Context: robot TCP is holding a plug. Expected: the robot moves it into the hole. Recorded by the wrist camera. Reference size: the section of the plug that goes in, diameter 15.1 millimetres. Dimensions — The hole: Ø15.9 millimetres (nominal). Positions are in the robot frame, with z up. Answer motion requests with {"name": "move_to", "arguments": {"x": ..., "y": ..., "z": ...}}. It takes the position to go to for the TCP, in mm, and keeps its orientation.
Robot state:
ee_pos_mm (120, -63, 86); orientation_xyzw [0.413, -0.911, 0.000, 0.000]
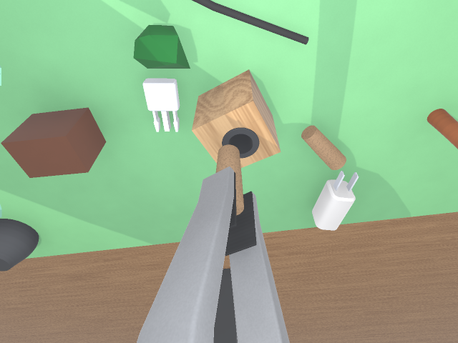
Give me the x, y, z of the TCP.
(120, -63, 86)

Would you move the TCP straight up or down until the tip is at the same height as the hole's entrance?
{"name": "move_to", "arguments": {"x": 120, "y": -63, "z": 80}}
